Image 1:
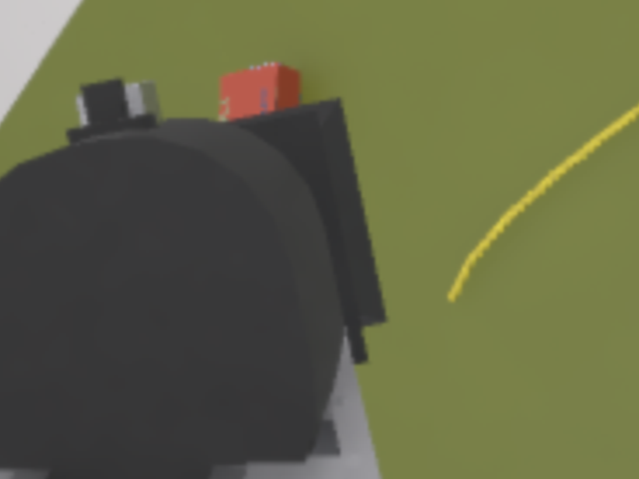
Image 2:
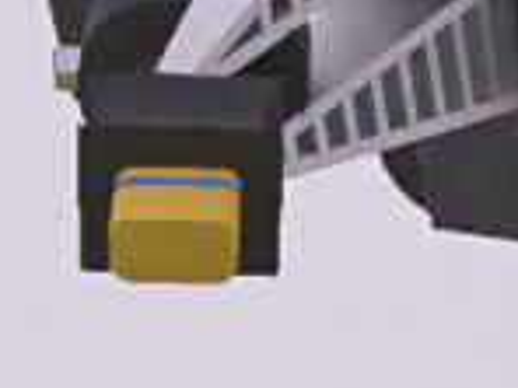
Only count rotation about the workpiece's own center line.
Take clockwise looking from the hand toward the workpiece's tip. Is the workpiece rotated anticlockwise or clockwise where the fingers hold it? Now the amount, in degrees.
anticlockwise, 10.3°
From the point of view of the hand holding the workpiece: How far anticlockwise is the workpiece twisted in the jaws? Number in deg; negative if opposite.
10.3
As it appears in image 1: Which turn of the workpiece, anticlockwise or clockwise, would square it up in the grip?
clockwise
